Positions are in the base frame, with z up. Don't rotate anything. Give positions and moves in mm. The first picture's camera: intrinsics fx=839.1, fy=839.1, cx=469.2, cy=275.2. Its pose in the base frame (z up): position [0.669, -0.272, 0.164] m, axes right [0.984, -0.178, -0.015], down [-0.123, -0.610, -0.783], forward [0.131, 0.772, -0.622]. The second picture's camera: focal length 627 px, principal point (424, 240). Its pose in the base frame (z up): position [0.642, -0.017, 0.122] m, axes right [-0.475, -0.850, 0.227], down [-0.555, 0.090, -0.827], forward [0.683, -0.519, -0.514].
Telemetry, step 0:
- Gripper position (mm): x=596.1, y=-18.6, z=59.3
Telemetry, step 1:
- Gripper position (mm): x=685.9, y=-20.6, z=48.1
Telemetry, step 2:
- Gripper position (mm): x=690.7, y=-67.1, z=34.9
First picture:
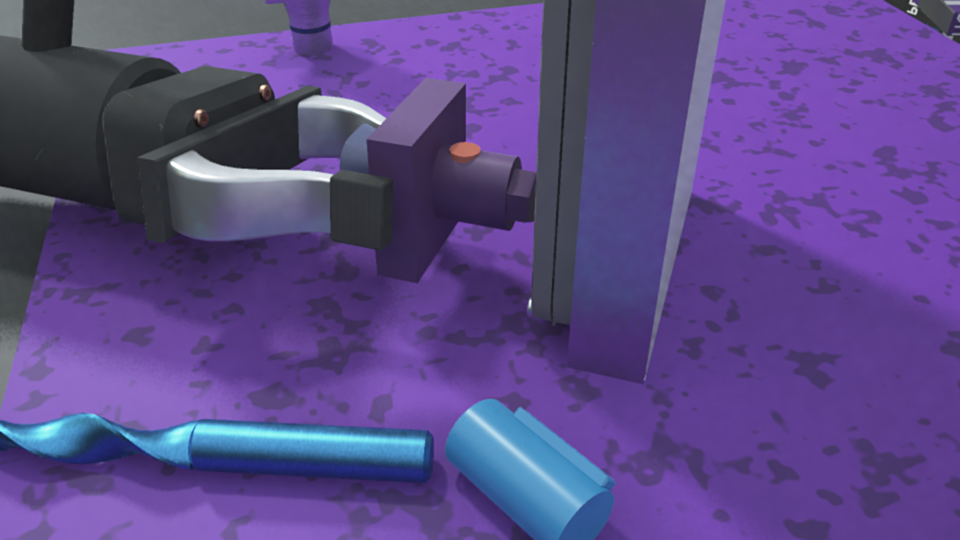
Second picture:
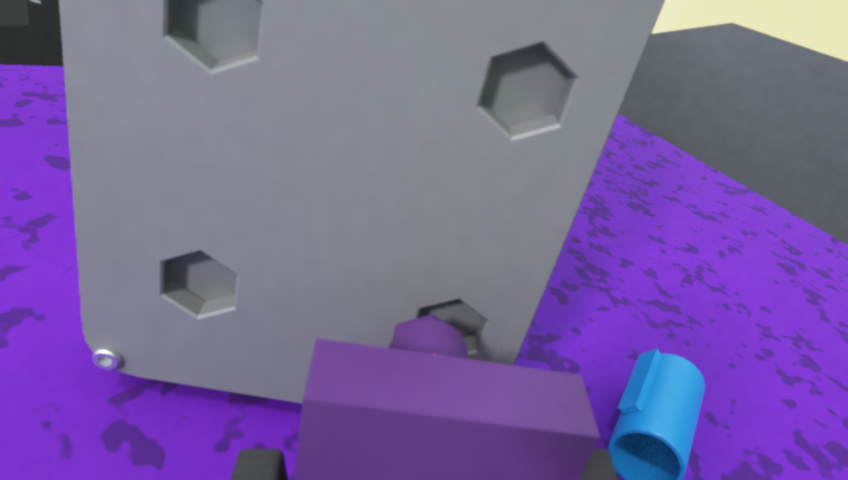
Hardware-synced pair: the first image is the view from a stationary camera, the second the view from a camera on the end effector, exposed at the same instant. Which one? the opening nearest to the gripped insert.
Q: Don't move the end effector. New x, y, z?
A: x=690.7, y=-67.1, z=34.9

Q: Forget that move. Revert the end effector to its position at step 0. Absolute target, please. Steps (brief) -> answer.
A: Now at x=690.7, y=-67.1, z=34.9
Move by x=-94.6, y=48.5, z=24.4
x: 690.7 - 94.6 = 596.1
y: -67.1 + 48.5 = -18.6
z: 34.9 + 24.4 = 59.3
So: x=596.1, y=-18.6, z=59.3
